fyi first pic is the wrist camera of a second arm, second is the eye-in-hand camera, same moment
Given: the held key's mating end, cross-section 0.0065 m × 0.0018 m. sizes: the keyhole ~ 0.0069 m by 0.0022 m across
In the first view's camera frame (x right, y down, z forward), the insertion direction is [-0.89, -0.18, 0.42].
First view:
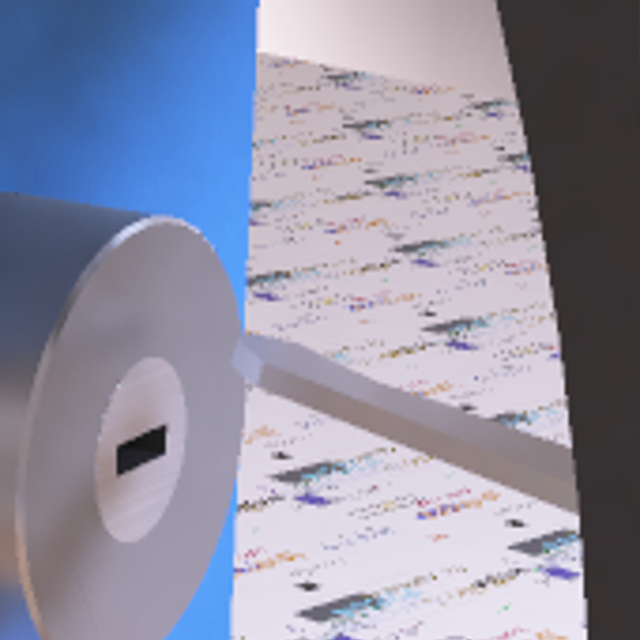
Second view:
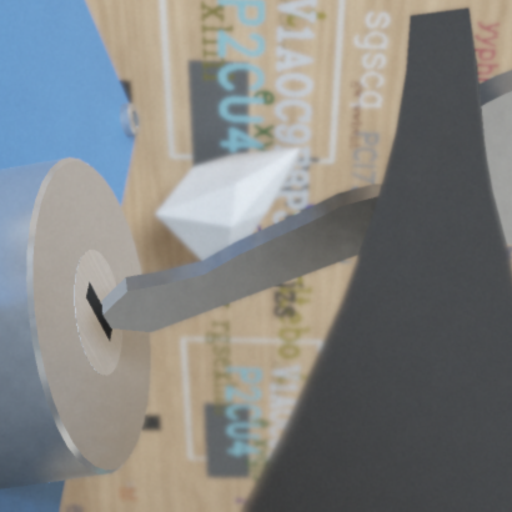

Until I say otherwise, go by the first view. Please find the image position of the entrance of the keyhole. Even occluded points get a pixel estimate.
(141, 449)
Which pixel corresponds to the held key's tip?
(240, 348)
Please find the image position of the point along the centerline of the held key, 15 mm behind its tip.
(441, 427)
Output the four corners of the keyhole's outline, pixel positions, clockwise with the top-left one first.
(116, 445), (166, 422), (165, 454), (115, 477)
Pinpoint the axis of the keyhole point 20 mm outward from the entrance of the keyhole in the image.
(413, 500)
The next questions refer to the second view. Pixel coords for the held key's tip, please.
(106, 314)
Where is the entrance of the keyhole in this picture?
(99, 312)
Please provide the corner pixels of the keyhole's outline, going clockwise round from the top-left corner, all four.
(88, 280), (112, 325), (109, 342), (85, 297)
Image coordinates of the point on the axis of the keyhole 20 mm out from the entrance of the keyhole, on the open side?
(295, 281)
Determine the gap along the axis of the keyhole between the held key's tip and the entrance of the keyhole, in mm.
3.9
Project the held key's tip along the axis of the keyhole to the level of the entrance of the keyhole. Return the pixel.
(65, 321)
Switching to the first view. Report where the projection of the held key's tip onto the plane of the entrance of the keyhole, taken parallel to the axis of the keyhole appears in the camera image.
(188, 339)
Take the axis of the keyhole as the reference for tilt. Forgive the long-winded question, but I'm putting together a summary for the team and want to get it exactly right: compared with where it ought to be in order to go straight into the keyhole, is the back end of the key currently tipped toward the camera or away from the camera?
Away
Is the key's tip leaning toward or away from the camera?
It's leaning toward the camera.
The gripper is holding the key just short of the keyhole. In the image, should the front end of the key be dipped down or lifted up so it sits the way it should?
down
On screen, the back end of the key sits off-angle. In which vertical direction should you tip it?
Up
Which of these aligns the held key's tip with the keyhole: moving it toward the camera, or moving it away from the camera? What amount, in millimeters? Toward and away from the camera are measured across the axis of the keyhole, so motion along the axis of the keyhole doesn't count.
4.1 mm toward
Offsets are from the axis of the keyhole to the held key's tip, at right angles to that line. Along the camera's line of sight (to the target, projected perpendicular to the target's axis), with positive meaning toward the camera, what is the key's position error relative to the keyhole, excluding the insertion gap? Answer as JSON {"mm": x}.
{"mm": -4.1}
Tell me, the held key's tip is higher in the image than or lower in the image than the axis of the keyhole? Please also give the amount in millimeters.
7.8 mm higher
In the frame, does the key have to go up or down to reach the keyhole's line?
It has to go down in the frame.
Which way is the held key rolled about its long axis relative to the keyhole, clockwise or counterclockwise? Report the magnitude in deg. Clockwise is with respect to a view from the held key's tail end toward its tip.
0 degrees
